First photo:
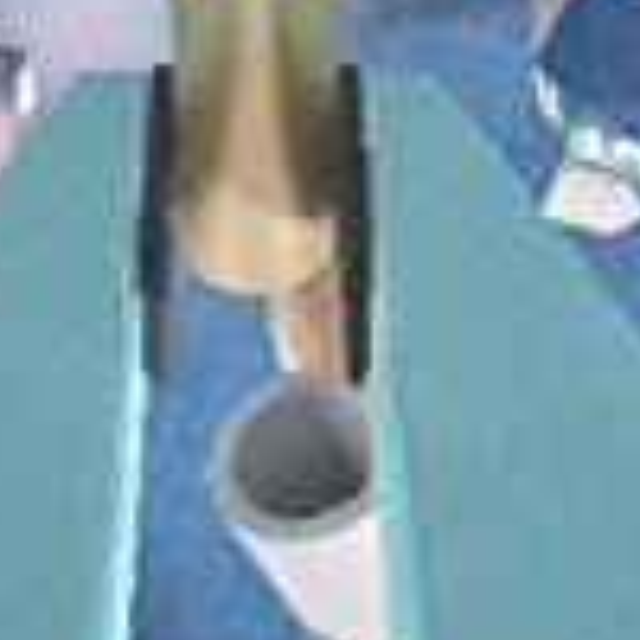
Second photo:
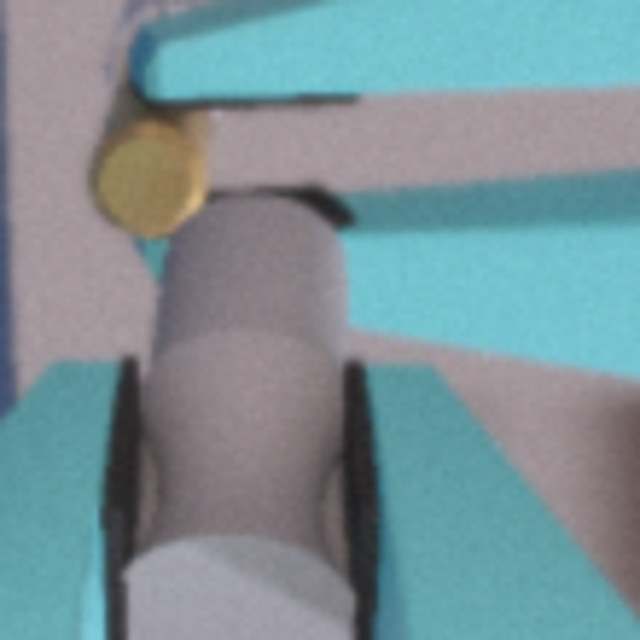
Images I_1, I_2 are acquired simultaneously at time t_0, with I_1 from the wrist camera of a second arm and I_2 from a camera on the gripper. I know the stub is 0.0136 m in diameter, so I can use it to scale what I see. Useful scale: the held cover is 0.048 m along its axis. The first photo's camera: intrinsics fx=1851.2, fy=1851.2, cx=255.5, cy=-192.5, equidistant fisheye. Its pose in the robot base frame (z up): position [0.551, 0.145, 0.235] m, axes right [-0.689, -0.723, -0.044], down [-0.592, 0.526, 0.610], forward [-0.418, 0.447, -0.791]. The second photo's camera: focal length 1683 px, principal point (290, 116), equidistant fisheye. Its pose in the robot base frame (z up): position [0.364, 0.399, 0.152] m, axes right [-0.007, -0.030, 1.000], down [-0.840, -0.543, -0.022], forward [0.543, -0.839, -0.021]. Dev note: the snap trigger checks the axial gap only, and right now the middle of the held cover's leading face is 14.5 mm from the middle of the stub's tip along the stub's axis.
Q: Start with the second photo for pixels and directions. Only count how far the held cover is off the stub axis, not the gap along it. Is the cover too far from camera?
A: Yes
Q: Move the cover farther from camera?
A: No
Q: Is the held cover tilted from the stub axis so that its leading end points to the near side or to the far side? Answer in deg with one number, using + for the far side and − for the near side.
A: -19.9
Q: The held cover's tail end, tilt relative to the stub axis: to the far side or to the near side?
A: Far side
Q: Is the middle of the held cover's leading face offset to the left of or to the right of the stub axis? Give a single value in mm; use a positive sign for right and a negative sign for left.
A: 13
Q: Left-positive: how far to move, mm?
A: 13 mm
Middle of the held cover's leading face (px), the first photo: (308, 450)
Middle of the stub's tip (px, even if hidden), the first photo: (255, 244)
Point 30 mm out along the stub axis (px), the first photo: (255, 438)
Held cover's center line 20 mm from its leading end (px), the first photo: (373, 550)
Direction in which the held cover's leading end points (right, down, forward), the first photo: [-0.34, -0.74, -0.58]
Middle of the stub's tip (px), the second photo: (146, 184)
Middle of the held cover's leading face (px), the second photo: (255, 266)
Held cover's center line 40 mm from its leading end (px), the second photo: (237, 551)
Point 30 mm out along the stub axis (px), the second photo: (127, 270)
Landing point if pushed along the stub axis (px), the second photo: (254, 225)
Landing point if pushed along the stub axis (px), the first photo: (311, 353)
